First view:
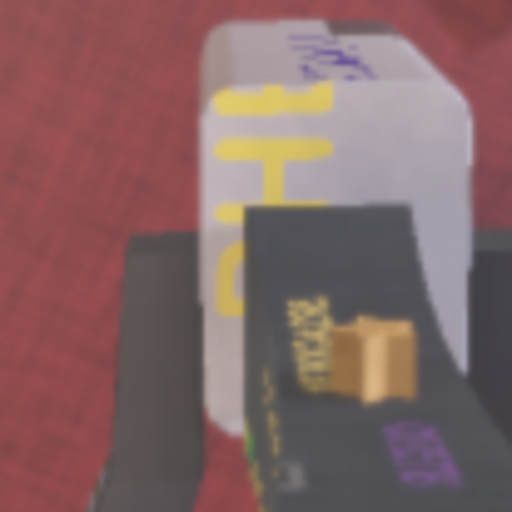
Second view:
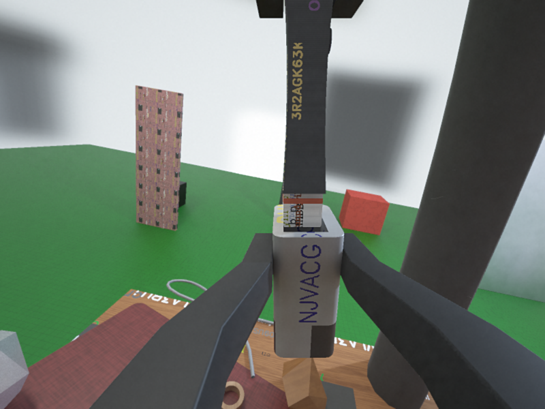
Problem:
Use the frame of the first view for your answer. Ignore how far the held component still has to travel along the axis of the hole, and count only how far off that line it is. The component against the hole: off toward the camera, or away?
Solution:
toward the camera
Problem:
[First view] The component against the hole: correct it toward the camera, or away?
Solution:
away
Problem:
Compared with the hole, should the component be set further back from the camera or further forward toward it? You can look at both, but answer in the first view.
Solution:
Further back
